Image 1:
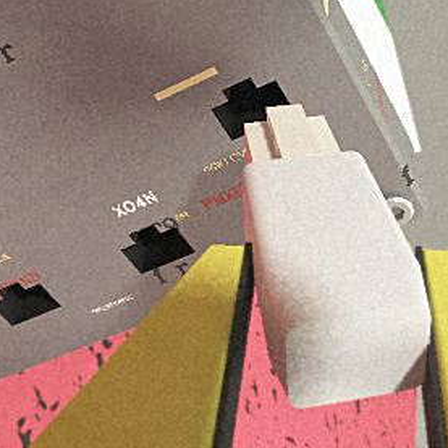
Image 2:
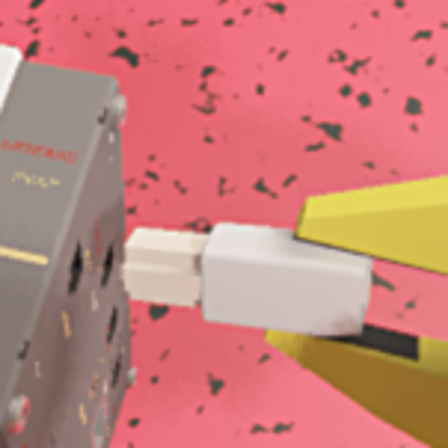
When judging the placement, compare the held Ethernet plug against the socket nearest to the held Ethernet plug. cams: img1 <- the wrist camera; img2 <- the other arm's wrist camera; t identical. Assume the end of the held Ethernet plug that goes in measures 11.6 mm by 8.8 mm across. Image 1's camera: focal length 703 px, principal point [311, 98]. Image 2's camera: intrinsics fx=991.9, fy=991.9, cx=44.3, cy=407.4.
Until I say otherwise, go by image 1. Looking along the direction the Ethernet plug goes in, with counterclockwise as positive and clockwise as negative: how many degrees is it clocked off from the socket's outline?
-26°
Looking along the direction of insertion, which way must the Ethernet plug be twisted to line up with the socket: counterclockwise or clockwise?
counterclockwise
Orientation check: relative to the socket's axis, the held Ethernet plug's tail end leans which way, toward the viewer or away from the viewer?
toward
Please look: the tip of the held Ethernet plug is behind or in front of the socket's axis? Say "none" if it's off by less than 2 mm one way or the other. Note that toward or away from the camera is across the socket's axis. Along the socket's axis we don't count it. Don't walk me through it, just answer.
in front
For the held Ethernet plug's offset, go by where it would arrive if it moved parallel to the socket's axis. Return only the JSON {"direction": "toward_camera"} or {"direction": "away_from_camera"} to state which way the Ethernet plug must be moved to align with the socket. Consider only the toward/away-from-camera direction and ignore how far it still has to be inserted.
{"direction": "away_from_camera"}
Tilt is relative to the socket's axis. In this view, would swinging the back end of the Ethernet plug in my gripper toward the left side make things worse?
No
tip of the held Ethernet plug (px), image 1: [284, 138]
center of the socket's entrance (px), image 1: [253, 111]
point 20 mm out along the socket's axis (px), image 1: [244, 187]
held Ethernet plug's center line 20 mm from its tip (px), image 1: [310, 216]
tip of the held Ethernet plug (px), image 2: [132, 263]
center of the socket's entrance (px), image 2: [76, 268]
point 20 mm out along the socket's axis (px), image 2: [175, 290]
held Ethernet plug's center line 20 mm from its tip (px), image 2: [236, 275]
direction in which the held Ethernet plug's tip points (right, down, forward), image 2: [-0.91, -0.16, 0.38]
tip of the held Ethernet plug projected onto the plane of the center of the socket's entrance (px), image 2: [75, 251]
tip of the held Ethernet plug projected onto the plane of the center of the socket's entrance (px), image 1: [285, 99]
